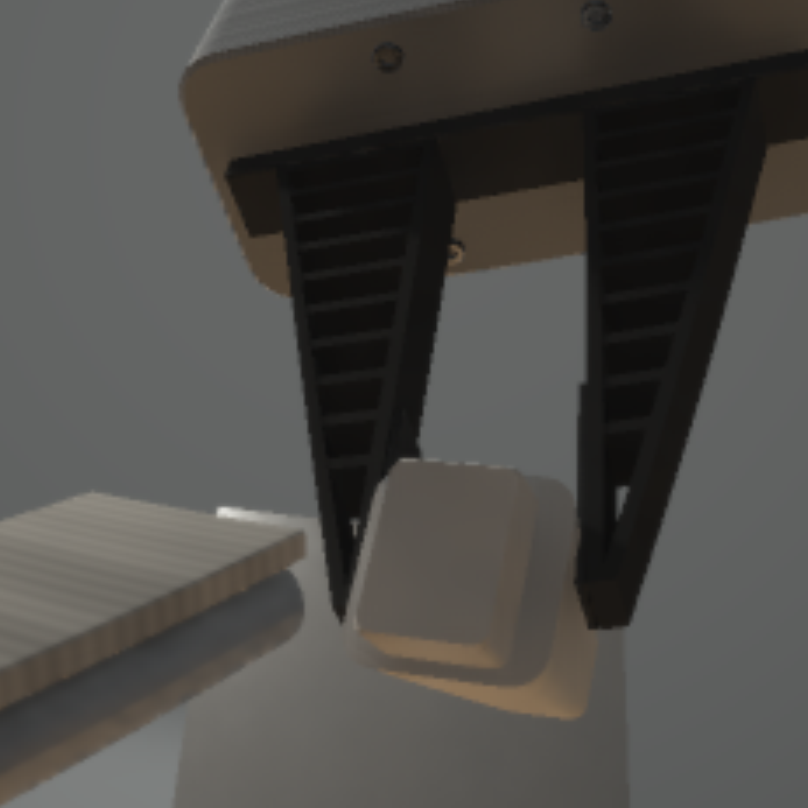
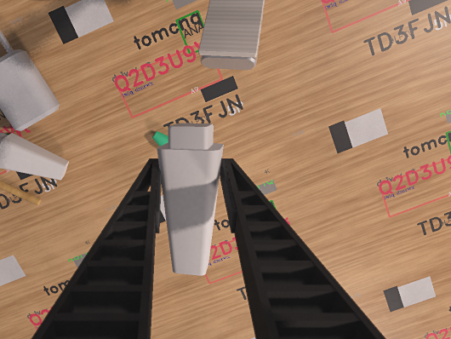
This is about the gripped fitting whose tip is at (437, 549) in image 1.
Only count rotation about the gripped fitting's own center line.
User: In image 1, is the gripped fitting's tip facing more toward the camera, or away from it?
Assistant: Toward
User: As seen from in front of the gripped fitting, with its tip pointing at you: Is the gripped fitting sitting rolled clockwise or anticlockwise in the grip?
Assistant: Clockwise
